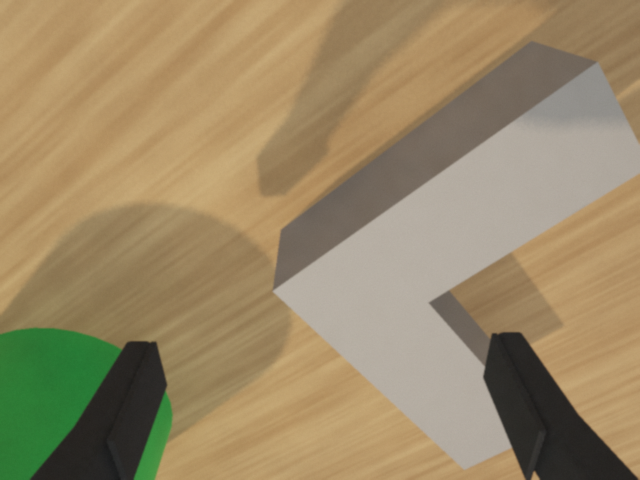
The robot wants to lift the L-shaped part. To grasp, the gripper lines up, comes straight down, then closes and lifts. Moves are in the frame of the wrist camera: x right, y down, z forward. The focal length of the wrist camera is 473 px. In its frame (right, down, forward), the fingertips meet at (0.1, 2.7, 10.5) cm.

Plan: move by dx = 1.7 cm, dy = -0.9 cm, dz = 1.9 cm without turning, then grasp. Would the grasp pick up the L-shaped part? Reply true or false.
true

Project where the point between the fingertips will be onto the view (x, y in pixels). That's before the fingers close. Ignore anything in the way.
(387, 305)

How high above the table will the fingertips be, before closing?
2.9 cm
